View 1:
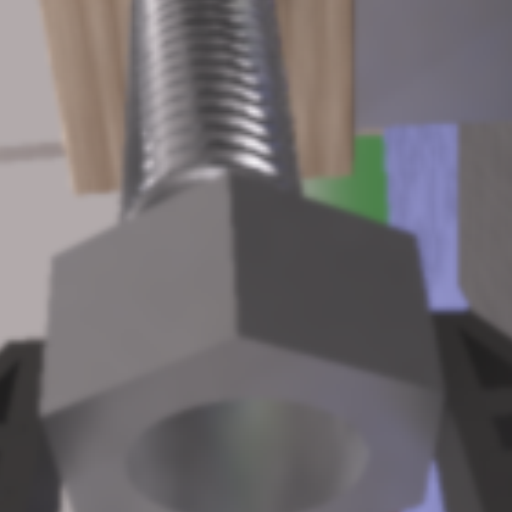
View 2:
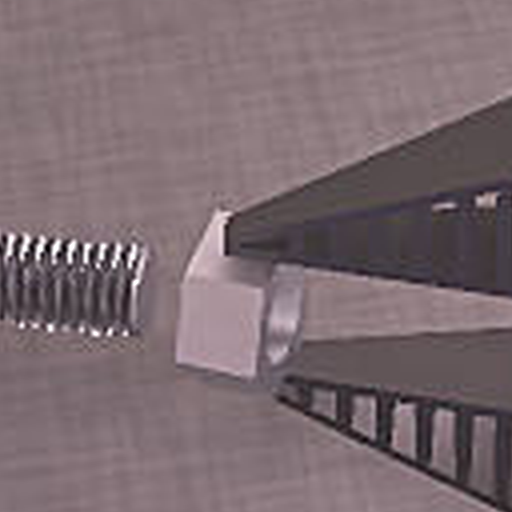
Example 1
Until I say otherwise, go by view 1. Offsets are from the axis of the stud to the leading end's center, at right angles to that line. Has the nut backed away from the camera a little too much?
No

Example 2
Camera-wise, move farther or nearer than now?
Farther

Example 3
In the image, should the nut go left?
Yes

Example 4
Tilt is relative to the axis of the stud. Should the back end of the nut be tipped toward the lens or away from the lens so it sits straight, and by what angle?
Toward the lens, 9°
